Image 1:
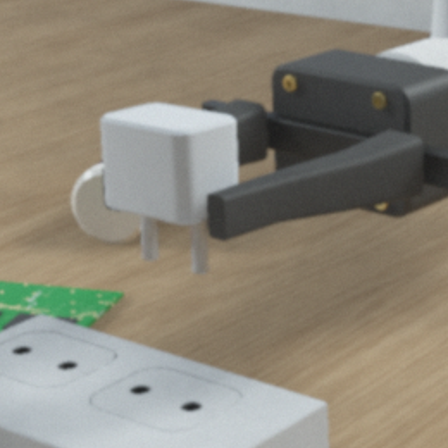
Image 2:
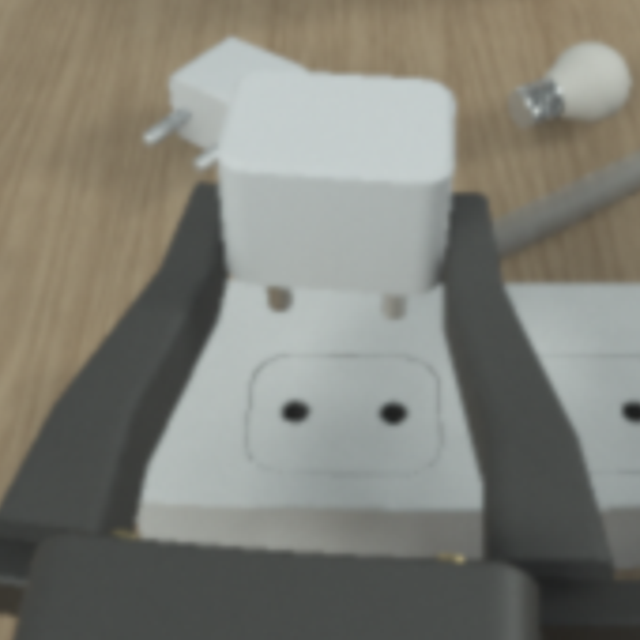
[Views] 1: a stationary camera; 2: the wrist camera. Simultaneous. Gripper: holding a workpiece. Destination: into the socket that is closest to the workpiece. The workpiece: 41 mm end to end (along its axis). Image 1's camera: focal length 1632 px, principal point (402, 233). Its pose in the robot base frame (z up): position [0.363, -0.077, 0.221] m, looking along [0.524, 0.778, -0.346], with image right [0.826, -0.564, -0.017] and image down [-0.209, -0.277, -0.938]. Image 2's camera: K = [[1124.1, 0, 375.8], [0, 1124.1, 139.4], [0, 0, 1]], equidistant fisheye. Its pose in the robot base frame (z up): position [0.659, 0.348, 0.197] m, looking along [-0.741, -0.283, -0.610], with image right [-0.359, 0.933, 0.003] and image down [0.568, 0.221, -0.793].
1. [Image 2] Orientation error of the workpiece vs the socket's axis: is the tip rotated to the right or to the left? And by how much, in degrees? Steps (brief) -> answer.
Tip at (336, 308)
30 mm back along its center line: (338, 176)
If it were straight, that would be at (332, 168)
The difference has a component of 5.5 px to the right
At about 6.76 px/mm, that's 5.5 / 6.76 = 0.8 mm
Its tail end leans asin(0.8 / 30) = 2° that way, so its tip points to the left
=> left, 2 degrees
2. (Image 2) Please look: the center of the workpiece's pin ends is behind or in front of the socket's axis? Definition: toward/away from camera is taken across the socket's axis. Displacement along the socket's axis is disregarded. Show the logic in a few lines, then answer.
Image 2: tip at (336, 308), socket at (344, 412)
Image 1: tip at (175, 265), socket at (165, 398)
Let g be the gap along the axis, d the offset away from image 2's camera, and s the offset to the right in image 2
s ≈ -0.8 mm
In image 2 it looks 17.3 mm out along the axis: 0.62 g + 0.78 d = 17.3
In image 1 it looks 34.9 mm out along the axis: 0.9 g - 0.32 d + 0.29 s = 34.9
Solving: g = 36.6 mm, d = -6.9 mm
=> in front
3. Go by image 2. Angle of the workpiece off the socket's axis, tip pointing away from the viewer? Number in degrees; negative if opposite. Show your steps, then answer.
If it were straight, the workpiece would be seen about 44° from end-on
It's seen about 41° from end-on
Its tail end leans 44 - 41 = 3° toward the viewer, so its tip points away from the viewer
=> 3
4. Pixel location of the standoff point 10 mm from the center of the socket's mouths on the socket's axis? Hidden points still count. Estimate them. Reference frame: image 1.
(163, 364)
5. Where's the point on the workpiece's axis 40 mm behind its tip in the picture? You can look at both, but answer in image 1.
(167, 120)
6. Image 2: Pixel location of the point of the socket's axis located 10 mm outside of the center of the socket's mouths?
(343, 379)
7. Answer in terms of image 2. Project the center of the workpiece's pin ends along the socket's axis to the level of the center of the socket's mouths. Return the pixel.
(340, 441)
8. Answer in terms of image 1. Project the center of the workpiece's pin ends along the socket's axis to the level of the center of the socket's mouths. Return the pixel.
(184, 389)
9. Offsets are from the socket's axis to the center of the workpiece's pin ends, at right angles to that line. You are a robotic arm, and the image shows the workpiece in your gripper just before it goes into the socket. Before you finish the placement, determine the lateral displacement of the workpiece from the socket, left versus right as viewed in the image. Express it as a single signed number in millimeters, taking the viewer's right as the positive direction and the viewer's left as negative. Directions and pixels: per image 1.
+5.2 mm
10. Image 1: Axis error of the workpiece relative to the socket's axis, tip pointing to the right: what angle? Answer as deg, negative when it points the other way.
-1
